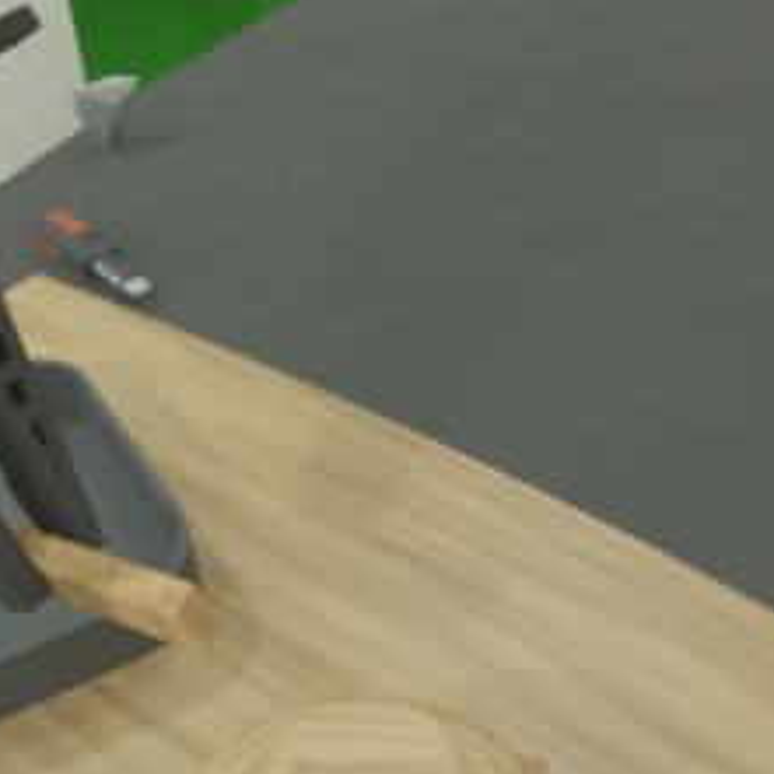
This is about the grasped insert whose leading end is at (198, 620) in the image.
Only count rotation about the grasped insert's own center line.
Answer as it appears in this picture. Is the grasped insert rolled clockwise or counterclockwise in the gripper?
counterclockwise
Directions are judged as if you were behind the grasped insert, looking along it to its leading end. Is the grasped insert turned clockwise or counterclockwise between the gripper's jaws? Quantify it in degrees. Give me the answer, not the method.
clockwise, 15°
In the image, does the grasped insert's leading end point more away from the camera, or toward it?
toward
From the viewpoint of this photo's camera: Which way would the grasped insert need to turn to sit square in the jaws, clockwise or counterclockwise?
clockwise
